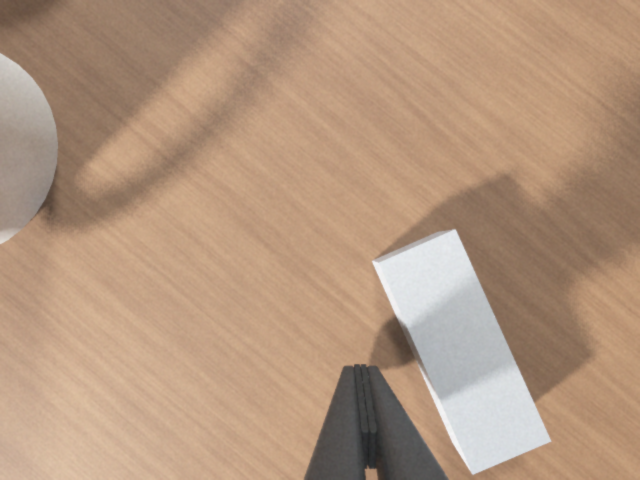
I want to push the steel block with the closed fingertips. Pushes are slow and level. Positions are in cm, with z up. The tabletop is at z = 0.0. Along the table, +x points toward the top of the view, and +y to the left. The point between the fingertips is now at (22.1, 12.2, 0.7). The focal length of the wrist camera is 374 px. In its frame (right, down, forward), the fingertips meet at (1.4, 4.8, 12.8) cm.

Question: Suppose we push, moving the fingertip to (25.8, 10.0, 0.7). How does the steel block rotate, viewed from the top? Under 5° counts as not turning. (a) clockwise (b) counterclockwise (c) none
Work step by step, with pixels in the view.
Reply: The push goes from (359, 379) to (424, 269).
In the view, it goes mostly up.
The center of mass is at (453, 343).
The push's line passes left of the center of mass.
Pushing up, left of the center of mass, turns it clockwise.
Answer: a

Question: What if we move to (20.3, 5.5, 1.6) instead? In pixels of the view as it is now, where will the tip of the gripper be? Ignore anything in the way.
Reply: (576, 448)

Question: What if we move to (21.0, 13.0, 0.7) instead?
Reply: (337, 411)
